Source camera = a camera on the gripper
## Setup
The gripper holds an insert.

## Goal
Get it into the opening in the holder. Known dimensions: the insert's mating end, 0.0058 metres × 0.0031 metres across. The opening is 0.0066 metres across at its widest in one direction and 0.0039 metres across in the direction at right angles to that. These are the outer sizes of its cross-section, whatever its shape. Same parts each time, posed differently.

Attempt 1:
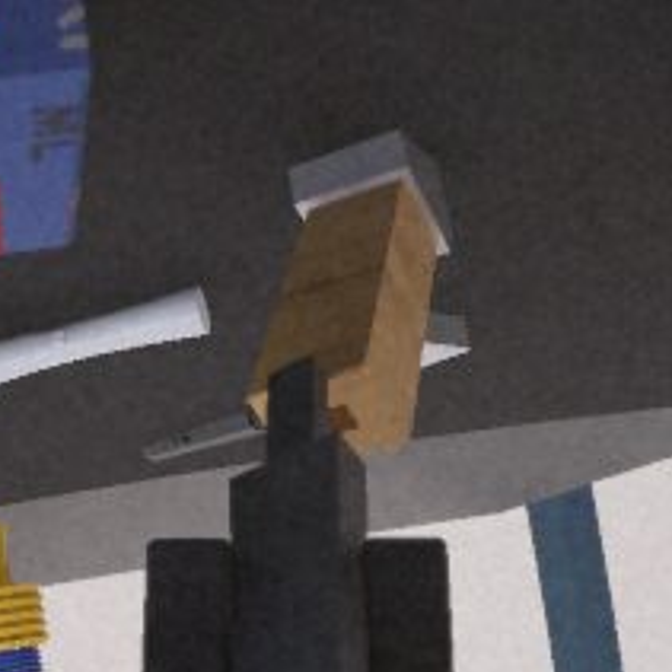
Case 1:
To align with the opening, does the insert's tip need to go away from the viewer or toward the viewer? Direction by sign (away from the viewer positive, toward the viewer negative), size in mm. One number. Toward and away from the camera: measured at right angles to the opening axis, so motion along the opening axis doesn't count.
+7
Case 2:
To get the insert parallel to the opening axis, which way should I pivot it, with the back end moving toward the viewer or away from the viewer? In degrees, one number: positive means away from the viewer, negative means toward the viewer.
+3
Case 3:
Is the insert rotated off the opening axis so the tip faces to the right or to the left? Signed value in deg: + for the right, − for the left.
-10

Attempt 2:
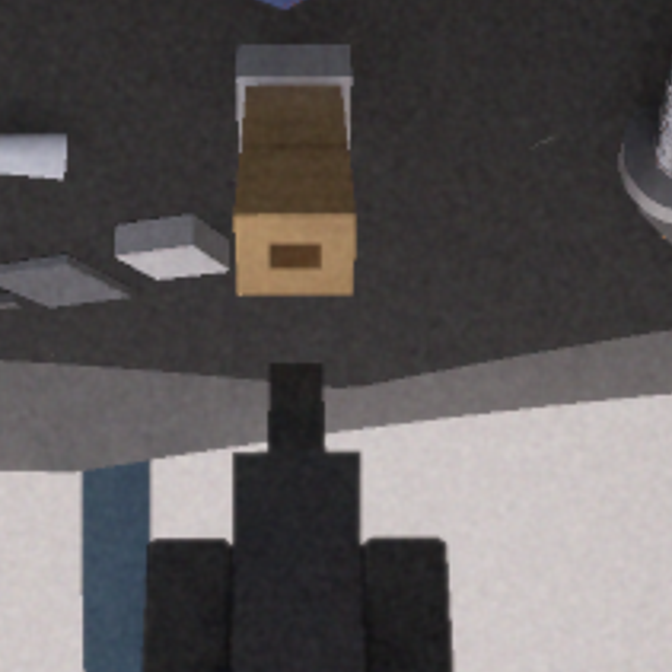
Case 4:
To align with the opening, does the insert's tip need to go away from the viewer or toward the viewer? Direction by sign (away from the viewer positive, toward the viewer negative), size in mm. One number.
0
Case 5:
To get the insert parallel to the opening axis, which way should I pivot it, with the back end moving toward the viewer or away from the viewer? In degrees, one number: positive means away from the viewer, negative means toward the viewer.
0
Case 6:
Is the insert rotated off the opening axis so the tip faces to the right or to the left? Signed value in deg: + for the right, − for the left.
0

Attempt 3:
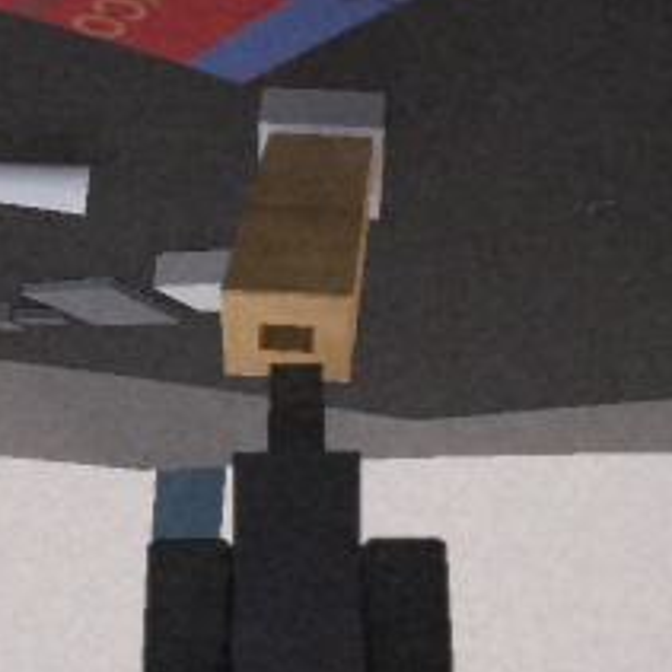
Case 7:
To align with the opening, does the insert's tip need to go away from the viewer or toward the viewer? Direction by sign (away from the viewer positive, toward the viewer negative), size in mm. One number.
+2
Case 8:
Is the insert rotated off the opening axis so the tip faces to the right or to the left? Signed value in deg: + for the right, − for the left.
-7

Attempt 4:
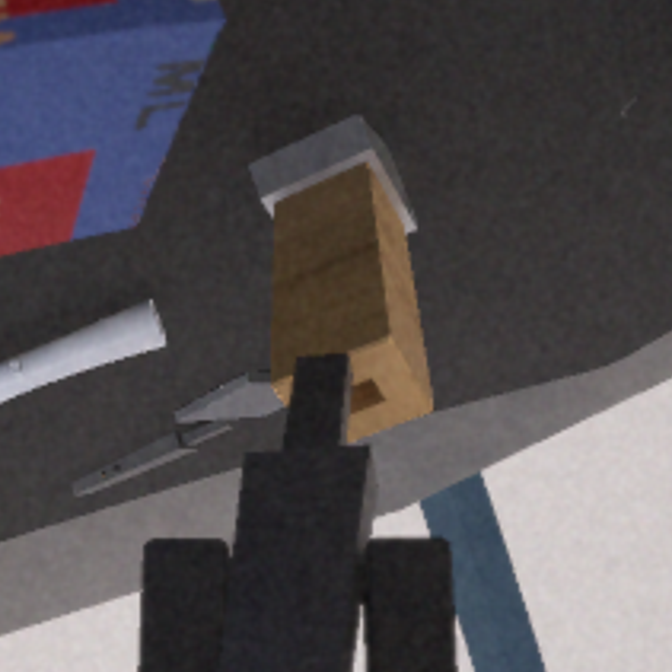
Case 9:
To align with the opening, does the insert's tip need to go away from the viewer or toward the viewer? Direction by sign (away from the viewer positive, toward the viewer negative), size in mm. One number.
+7
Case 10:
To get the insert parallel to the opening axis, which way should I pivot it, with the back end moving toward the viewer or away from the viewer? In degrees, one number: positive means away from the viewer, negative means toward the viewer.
-2
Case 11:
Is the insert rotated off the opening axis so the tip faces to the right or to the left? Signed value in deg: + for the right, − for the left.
+6

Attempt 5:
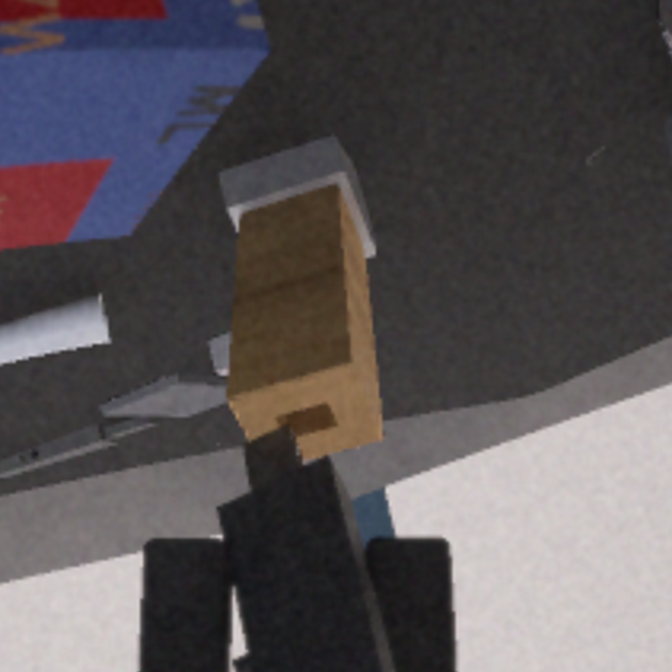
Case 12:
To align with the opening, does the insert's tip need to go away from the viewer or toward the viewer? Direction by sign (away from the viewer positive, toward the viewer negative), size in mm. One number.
-1
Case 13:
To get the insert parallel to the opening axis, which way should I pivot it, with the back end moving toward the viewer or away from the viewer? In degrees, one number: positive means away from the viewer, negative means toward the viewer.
+20
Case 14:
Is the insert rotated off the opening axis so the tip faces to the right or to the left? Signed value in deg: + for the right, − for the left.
-6

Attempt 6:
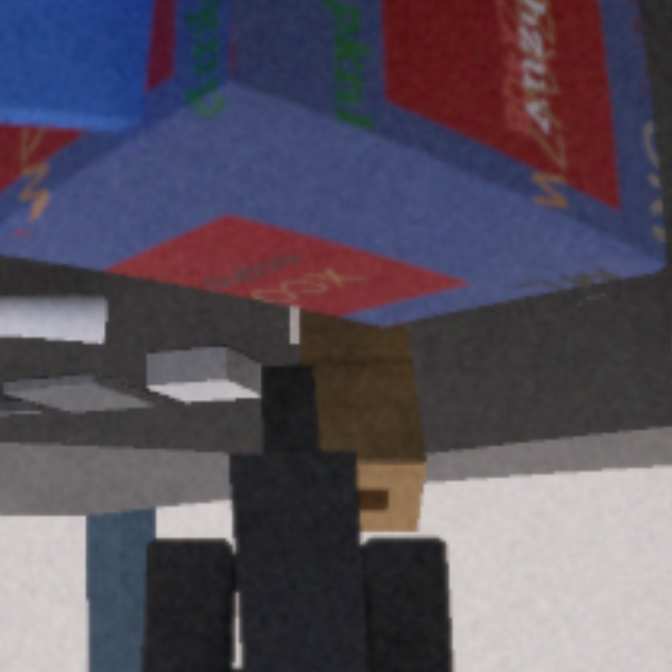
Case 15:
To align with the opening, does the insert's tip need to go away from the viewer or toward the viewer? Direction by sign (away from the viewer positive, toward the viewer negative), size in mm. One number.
+20
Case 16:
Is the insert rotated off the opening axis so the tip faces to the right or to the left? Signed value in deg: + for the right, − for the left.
-2

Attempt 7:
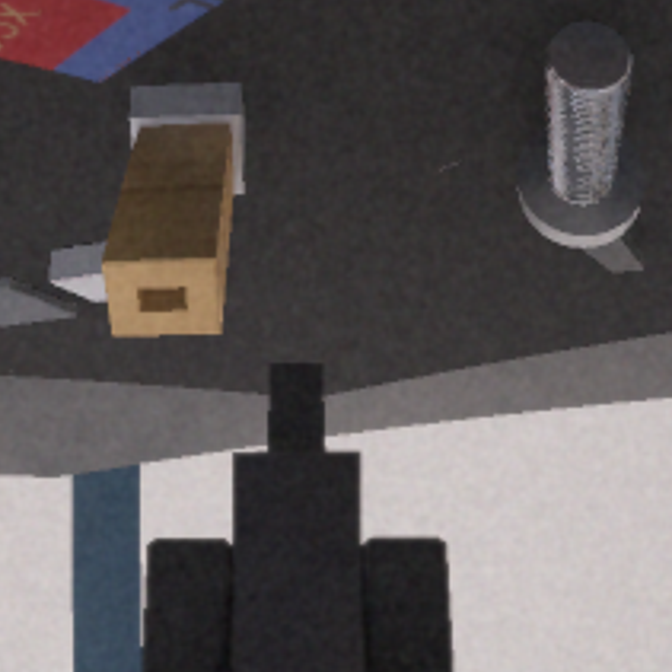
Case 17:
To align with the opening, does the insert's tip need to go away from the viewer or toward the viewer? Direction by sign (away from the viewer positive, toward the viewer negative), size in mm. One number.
+9
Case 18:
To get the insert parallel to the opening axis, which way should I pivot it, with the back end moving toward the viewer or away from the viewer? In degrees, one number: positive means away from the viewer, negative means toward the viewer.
0
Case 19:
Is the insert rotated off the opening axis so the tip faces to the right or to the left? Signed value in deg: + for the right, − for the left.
0

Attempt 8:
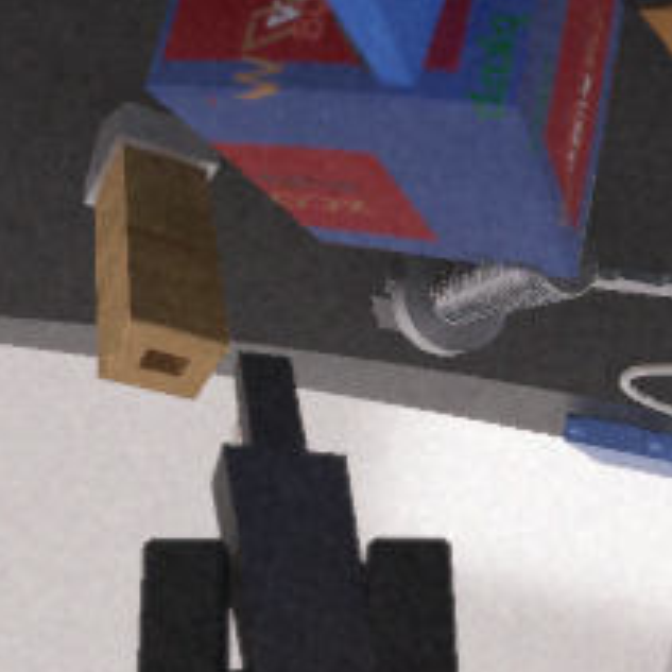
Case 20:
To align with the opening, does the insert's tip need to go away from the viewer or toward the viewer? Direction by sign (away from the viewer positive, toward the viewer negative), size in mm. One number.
+22
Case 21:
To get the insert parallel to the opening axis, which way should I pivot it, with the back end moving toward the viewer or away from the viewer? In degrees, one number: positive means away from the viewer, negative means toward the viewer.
+5
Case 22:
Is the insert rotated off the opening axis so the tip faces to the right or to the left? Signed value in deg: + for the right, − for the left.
0
